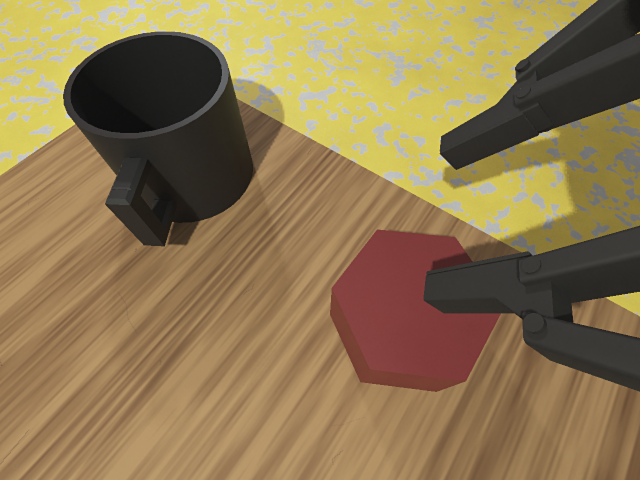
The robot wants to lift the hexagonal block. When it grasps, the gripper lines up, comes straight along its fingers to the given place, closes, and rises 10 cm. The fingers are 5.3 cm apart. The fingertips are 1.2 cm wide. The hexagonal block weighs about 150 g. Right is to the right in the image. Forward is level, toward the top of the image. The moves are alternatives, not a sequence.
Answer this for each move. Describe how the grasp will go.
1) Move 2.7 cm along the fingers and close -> The fingers miss it, and close on air.
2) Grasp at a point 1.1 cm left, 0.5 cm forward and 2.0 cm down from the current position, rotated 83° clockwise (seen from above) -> The fingers miss it, and close on air.
